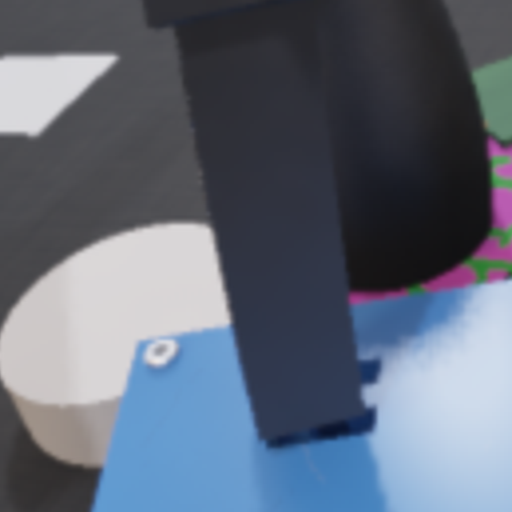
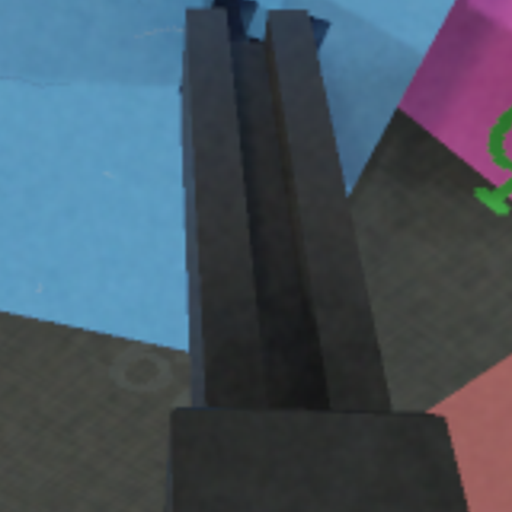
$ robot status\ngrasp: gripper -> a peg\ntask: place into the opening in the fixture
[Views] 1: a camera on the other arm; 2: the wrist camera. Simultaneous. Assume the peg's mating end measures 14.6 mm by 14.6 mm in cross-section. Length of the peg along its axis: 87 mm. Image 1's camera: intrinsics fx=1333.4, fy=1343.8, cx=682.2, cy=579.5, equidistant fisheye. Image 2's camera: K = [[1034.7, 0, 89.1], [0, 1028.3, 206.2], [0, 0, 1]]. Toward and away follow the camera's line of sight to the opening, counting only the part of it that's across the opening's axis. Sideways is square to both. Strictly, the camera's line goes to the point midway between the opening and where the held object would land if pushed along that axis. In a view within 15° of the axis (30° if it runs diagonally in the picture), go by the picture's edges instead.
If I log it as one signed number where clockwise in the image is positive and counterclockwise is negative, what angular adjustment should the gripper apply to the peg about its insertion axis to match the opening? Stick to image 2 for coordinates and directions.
16.6°
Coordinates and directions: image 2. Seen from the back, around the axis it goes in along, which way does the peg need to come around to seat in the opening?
Clockwise
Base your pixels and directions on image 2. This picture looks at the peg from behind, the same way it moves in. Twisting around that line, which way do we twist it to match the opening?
Clockwise.
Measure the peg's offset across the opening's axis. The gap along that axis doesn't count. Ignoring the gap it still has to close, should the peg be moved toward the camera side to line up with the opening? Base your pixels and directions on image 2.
No
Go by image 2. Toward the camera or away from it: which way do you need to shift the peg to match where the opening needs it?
Away
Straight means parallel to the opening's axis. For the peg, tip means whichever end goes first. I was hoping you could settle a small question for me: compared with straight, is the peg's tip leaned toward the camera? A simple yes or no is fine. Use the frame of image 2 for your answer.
Yes
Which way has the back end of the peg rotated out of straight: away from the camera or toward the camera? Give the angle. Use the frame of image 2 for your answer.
Away from the camera, 5.9°
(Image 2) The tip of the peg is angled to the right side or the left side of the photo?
It is angled to the right side.
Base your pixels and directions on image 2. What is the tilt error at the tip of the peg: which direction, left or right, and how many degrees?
Right, 3.5°
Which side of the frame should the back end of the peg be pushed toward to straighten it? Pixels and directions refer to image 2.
Right
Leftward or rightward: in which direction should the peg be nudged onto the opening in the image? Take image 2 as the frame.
Rightward
